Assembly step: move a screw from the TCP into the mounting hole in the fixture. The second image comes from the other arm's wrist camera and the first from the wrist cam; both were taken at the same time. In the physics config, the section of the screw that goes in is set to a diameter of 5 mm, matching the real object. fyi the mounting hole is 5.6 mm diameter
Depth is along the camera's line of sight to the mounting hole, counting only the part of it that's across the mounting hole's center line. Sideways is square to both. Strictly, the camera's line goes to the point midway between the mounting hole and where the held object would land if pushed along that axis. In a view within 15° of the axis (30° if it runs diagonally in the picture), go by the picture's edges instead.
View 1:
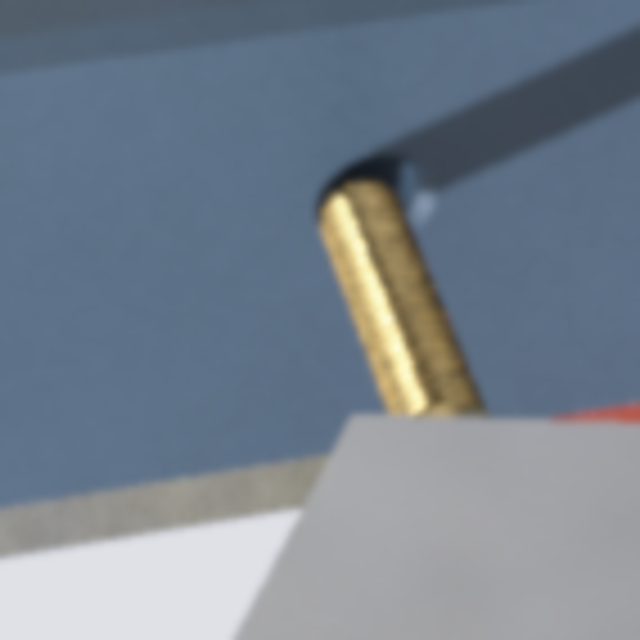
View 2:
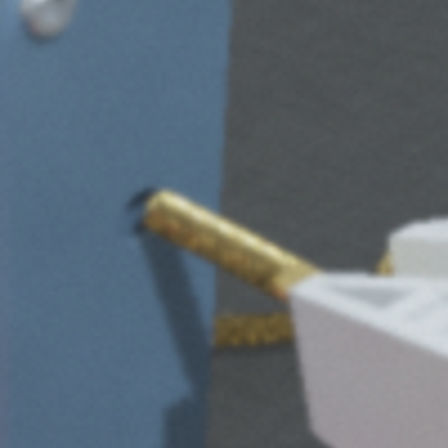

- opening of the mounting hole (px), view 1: [375, 202]
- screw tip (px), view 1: [360, 215]
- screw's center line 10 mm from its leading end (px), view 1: [402, 320]
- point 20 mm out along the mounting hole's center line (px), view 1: [461, 427]
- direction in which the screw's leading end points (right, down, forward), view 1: [-0.21, -0.66, 0.72]
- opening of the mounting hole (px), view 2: [142, 217]
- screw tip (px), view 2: [159, 211]
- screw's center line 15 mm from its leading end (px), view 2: [256, 263]
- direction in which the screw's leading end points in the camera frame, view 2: [-0.69, -0.35, 0.63]
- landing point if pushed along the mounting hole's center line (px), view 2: [147, 205]
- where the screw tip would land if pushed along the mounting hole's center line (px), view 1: [353, 195]
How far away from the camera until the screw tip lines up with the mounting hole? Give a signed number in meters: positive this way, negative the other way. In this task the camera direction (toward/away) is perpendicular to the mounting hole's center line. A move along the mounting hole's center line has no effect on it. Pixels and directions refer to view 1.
0.0011
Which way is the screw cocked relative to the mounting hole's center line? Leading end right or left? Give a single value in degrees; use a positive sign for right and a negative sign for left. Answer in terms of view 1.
-1
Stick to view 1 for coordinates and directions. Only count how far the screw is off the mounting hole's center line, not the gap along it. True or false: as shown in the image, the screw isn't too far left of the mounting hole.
False
